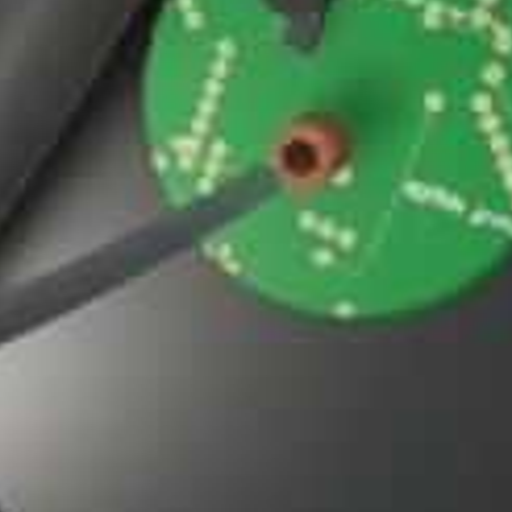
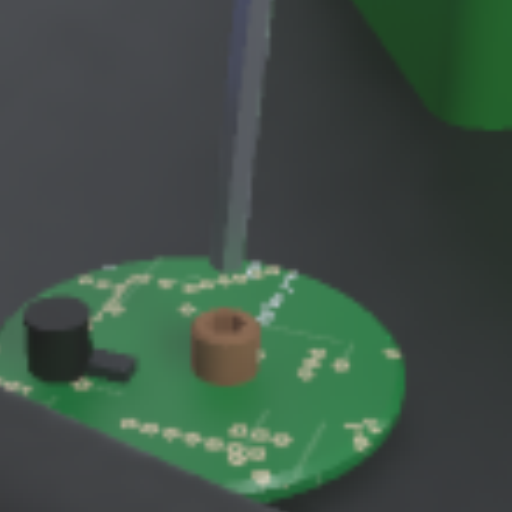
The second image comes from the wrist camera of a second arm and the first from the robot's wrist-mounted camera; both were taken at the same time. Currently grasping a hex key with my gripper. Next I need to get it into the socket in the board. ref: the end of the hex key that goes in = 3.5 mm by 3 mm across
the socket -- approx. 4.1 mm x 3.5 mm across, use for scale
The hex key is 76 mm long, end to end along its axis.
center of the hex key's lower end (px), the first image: [266, 179]
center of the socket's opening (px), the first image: [299, 158]
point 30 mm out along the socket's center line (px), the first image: [125, 272]
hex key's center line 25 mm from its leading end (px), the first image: [65, 289]
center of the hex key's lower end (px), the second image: [226, 264]
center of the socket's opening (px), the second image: [225, 323]
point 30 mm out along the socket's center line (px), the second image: [231, 43]
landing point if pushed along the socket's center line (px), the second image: [225, 324]
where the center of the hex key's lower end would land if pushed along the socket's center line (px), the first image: [298, 157]
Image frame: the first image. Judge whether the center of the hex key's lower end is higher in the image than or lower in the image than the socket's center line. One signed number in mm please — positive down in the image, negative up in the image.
0.0
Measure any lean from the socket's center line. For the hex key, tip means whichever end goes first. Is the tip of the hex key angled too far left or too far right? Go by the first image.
Too far right
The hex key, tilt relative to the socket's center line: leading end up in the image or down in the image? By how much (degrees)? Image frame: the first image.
up, 4 degrees
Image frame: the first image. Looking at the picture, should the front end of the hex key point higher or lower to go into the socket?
lower
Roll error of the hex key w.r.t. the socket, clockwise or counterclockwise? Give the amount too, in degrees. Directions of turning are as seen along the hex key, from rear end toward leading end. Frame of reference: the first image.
Can't tell exactly from this view: somewhere between 4 degrees counterclockwise and 32 degrees counterclockwise. A closer look or another angle would help.
